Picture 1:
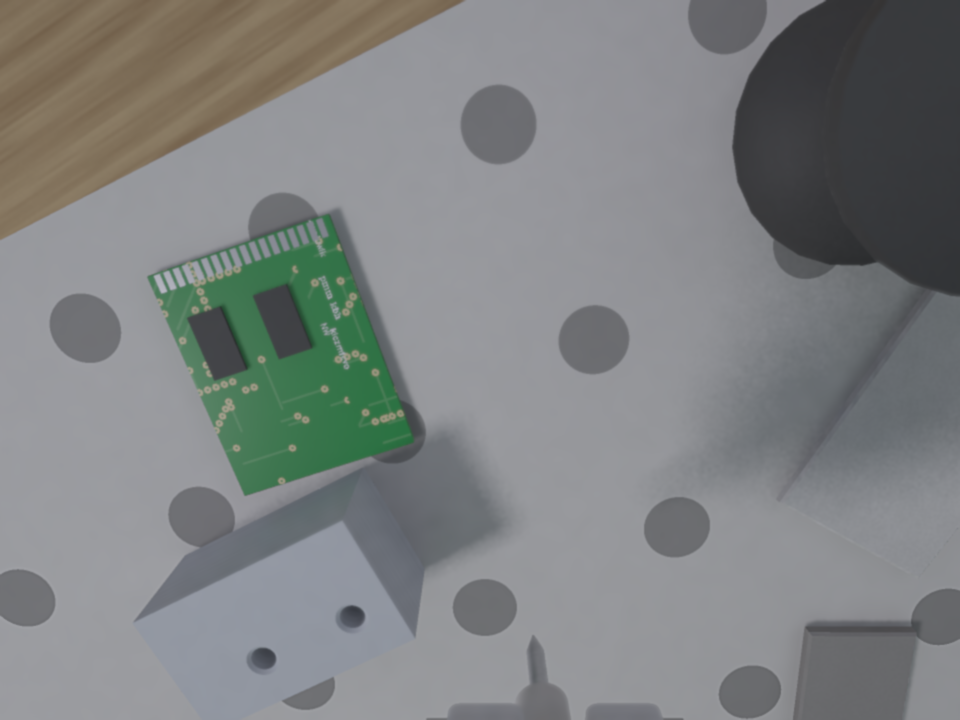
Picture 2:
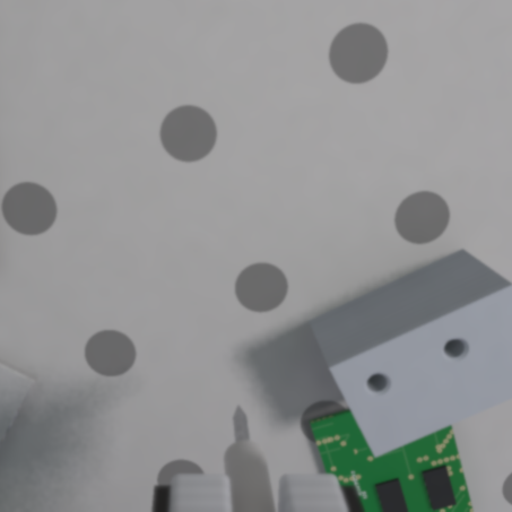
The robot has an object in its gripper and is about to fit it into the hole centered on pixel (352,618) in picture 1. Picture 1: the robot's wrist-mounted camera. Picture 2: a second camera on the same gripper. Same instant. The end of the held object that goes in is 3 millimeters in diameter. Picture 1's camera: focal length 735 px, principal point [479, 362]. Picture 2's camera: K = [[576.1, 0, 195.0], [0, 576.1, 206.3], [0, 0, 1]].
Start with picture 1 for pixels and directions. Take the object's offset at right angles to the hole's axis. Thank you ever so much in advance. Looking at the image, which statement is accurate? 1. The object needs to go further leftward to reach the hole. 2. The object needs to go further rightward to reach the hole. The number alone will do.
1
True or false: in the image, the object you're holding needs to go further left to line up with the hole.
True
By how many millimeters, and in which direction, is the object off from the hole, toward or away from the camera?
4 mm toward the camera
